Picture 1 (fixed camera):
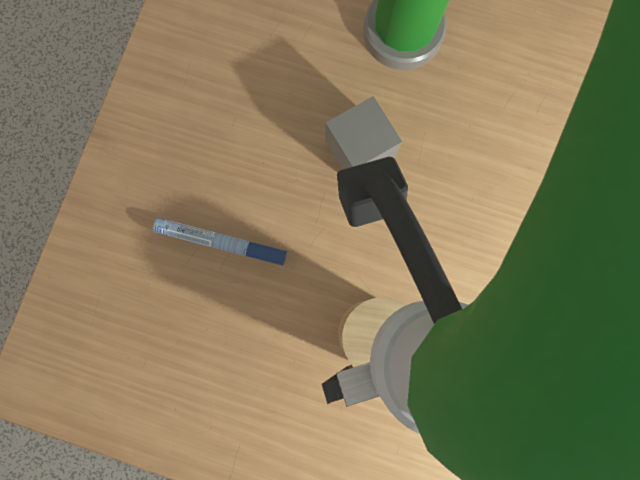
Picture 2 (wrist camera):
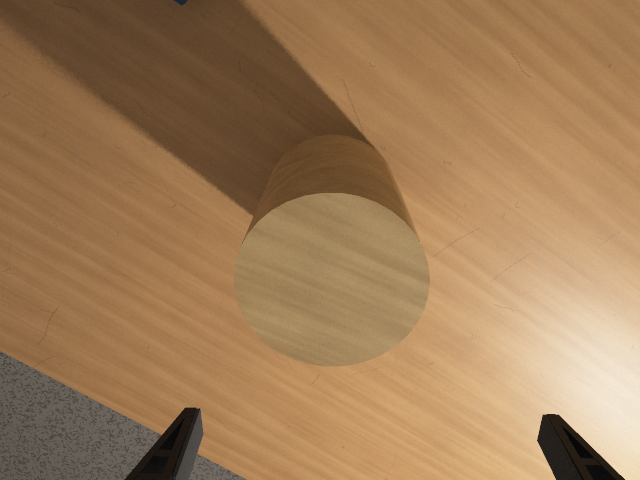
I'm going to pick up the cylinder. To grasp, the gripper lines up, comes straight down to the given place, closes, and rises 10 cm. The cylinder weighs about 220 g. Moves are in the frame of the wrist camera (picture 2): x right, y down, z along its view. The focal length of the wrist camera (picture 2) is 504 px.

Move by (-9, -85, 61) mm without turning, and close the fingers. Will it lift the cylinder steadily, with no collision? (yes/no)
no

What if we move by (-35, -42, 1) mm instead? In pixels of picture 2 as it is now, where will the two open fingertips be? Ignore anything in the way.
(73, 261) and (405, 264)

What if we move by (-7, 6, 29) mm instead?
(200, 406) and (477, 411)

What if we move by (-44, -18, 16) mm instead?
(66, 338) and (364, 343)
